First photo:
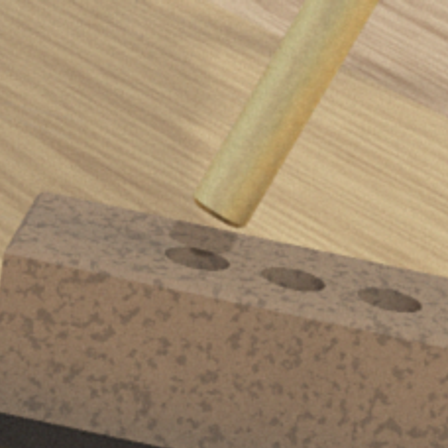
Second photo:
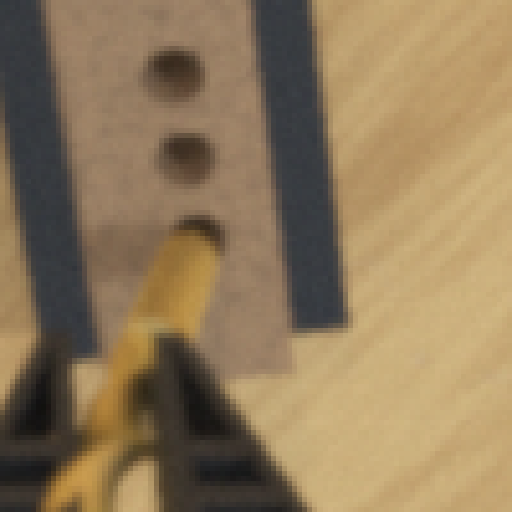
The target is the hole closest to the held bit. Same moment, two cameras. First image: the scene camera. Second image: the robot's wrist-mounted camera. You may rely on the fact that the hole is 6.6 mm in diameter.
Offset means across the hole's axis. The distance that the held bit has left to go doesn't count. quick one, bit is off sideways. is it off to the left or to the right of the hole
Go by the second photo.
to the left
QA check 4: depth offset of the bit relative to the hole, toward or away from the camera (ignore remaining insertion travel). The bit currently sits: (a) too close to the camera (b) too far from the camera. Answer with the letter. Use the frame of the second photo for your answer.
a
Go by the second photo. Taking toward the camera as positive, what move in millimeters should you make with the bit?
-1.0 mm
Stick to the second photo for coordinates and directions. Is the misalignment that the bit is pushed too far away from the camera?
No
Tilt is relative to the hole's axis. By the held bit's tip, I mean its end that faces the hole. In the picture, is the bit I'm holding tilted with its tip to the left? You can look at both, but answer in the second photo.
No
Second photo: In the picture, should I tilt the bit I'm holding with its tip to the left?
Yes
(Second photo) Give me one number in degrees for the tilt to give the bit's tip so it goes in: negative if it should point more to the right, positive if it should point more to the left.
+9.6°
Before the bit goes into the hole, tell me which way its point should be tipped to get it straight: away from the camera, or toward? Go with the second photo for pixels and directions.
Toward
